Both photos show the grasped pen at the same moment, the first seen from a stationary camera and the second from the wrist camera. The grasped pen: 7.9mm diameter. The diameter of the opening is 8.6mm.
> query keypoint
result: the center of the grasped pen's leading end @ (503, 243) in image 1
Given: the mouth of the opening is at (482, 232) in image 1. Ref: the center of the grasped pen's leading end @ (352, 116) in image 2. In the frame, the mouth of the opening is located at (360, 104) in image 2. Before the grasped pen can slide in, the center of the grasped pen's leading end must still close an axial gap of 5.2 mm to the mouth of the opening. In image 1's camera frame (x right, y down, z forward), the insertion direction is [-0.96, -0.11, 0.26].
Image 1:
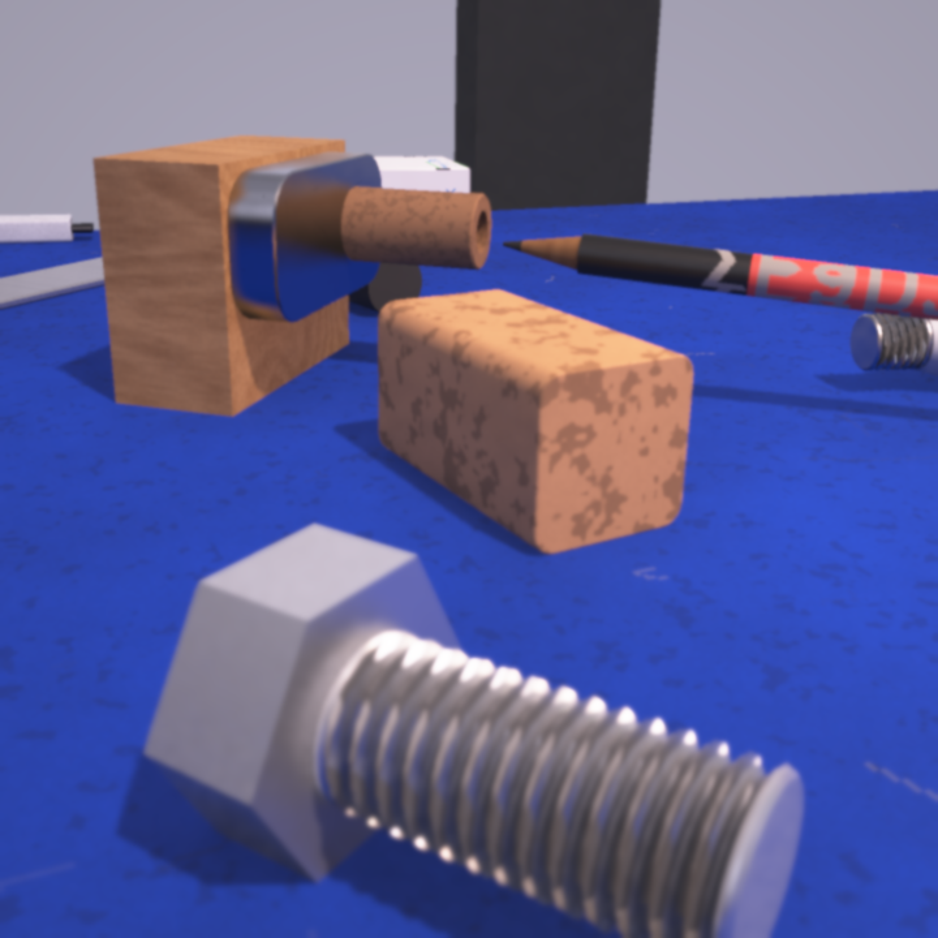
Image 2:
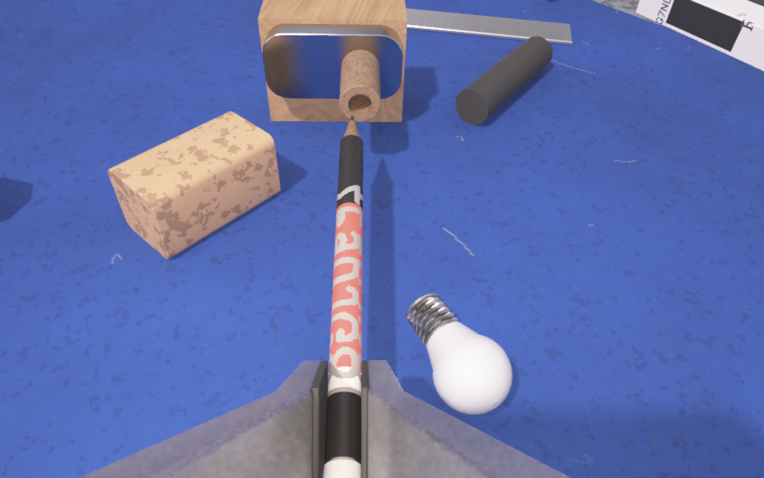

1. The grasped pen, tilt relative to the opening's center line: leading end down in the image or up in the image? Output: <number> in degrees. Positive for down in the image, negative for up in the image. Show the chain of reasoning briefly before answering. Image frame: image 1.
Leading end at (503, 243)
50 mm back along its center line: (759, 276)
If it were straight, that would be at (761, 261)
The difference has a component of 15.0 px down in the image
At about 5.43 px/mm, that's 15.0 / 5.43 = 2.8 mm
Its back end leans asin(2.8 / 50) = 3° that way, so its leading end points up in the image
So: -3
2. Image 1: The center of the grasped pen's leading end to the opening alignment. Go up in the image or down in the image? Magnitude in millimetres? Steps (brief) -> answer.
Leading end at (503, 243), opening at (482, 232)
Gap along the axis ≈ 5.2 mm
Pushed straight in, it lands at (478, 242)
Its miss has a component of 10.2 px down in the image
Scale that way ≈ 5.08 px/mm
Offset = 10.2 / 5.08 = 2.0 mm
So: up, 2.0 mm
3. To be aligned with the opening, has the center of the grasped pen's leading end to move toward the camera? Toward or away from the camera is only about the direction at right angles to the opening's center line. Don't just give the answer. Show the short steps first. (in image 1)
Image 1: leading end at (503, 243), opening at (482, 232)
Image 2: leading end at (352, 116), opening at (360, 104)
Let g be the gap along the axis, d the offset away from image 1's camera, and s the offset downward in image 1
s ≈ 2.0 mm
In image 1 it looks 4.3 mm out along the axis: 0.96 g + 0.26 d = 4.3
In image 2 it looks -2.7 mm across the axis (right is positive): 0.99 d - 0.15 s = -2.7
Solving: g = 5.1 mm, d = -2.4 mm
So: no
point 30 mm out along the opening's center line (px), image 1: (630, 241)
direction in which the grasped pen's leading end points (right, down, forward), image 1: [-0.96, -0.17, 0.24]
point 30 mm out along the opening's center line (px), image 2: (359, 154)
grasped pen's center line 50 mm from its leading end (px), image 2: (349, 216)
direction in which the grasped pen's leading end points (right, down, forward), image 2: [-0.02, -0.74, 0.67]
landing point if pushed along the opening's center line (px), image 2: (352, 108)
